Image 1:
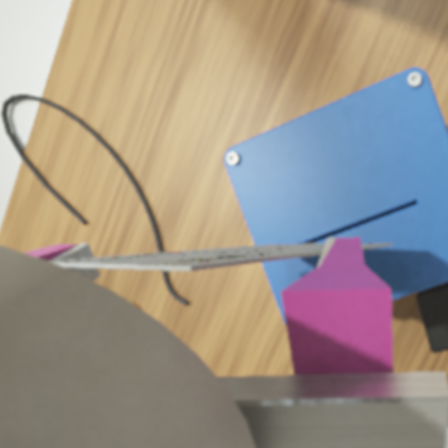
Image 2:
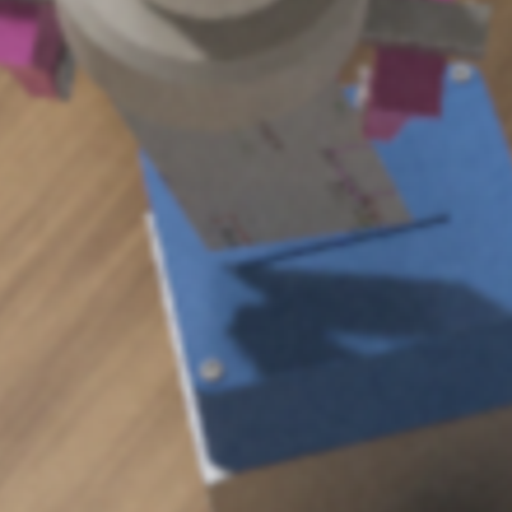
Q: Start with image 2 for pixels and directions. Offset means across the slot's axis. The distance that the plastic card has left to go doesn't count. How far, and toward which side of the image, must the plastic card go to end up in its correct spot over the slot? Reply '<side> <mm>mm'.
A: right 8.8mm
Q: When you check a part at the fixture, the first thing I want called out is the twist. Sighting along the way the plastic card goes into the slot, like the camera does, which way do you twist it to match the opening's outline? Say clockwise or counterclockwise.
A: counterclockwise
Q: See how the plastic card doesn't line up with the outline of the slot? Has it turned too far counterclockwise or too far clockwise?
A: clockwise
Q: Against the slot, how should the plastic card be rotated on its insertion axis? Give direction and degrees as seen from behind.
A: Anticlockwise 18.6°
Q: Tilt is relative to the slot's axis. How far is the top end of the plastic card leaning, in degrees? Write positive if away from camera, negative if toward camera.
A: +3.0°
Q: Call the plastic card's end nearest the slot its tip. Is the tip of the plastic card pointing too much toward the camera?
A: Yes
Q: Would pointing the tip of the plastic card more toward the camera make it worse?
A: Yes
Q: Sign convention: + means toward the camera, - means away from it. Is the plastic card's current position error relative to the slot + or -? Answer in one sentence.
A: The error is +.
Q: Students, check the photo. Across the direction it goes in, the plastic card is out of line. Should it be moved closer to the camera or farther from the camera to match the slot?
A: Farther
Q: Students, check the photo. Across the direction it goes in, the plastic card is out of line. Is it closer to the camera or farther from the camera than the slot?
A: Closer
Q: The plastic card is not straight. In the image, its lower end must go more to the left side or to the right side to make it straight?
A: left
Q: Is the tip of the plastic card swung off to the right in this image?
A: Yes.
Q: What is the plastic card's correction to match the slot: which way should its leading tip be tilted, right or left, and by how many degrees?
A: Left, 15.9 degrees
